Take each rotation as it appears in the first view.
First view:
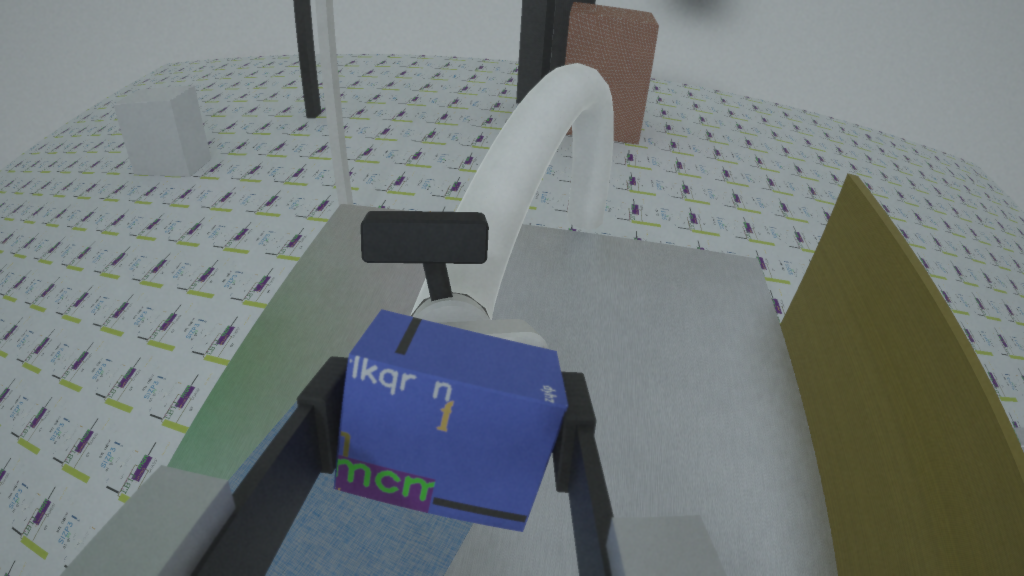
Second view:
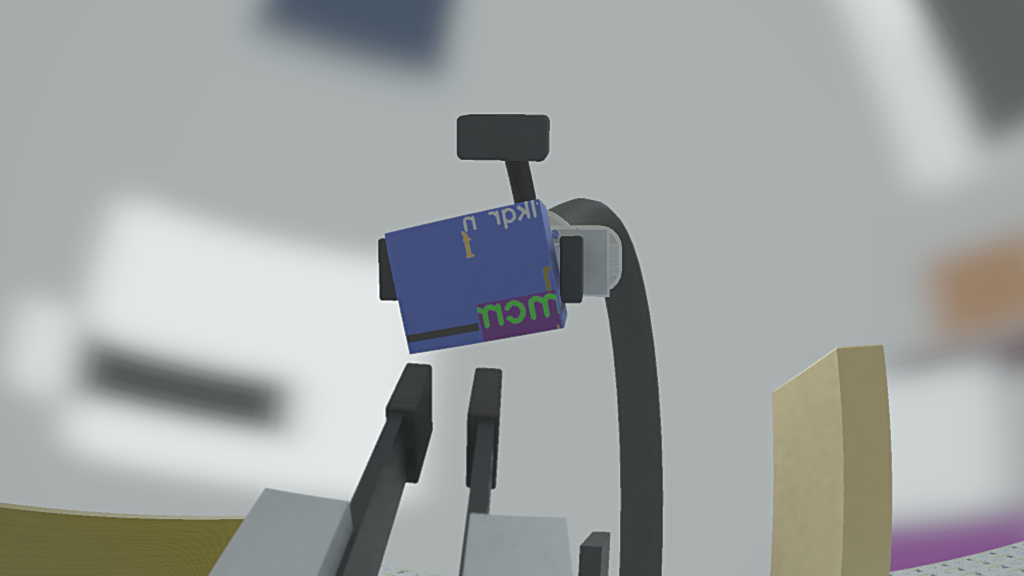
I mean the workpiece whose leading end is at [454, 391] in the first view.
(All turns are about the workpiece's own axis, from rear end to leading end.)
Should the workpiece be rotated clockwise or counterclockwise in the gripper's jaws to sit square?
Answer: Counterclockwise
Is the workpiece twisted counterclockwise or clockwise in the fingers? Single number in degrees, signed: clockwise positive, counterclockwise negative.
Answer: 11
